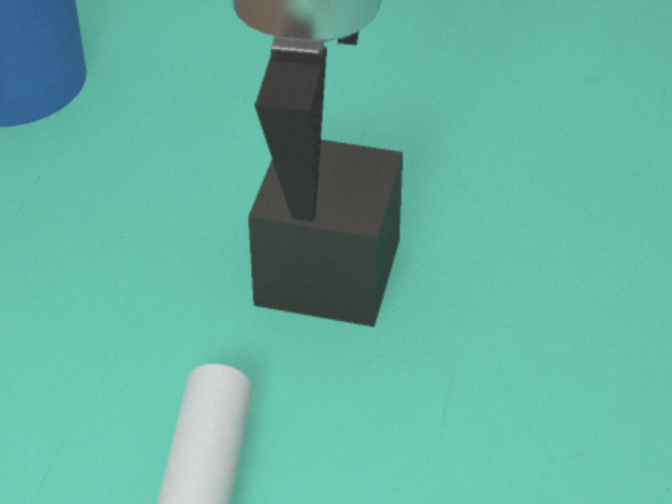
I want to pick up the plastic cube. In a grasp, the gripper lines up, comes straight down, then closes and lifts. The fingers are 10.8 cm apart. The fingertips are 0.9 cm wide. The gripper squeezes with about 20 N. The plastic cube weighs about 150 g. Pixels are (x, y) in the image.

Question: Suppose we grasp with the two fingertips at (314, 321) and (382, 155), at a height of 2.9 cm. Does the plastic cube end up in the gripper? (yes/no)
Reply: yes
